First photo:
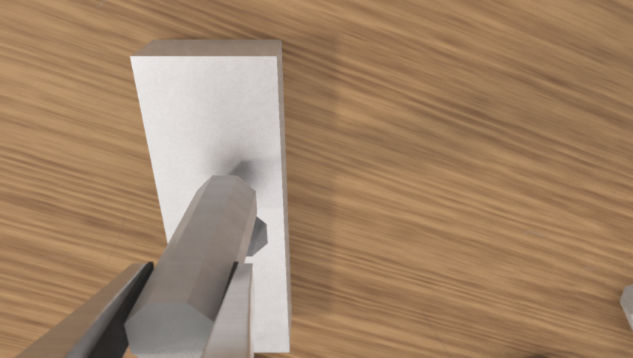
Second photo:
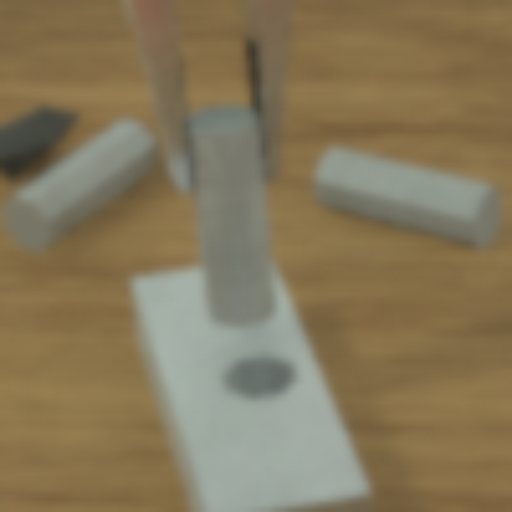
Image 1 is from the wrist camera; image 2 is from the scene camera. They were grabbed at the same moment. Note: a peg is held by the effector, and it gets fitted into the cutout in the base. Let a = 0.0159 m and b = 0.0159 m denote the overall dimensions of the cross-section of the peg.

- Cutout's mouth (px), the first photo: (238,233)
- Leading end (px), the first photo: (227,202)
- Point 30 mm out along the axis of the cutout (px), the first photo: (220,306)
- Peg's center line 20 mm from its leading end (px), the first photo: (211,243)
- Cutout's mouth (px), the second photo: (260,377)
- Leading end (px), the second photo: (242,311)
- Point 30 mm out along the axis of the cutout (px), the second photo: (251,267)
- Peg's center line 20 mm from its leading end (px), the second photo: (234,236)
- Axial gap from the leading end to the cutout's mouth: 8.3 mm
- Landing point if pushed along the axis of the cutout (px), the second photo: (244,340)
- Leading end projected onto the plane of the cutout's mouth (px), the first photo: (232,186)
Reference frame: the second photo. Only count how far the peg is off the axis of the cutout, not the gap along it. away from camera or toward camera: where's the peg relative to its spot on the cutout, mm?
away from camera, 16.4 mm
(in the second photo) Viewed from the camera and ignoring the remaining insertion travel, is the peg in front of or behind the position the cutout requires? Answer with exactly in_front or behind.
behind
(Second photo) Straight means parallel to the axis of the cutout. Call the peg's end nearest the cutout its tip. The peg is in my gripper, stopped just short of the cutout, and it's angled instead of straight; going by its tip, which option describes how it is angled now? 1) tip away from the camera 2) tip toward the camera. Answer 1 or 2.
2
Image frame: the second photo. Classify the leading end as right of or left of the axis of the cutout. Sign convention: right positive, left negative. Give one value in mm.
-3.0
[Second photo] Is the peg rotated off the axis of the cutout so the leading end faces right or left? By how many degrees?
1° right
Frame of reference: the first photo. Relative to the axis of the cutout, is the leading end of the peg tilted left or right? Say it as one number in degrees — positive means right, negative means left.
2
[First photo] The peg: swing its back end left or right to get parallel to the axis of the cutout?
Right
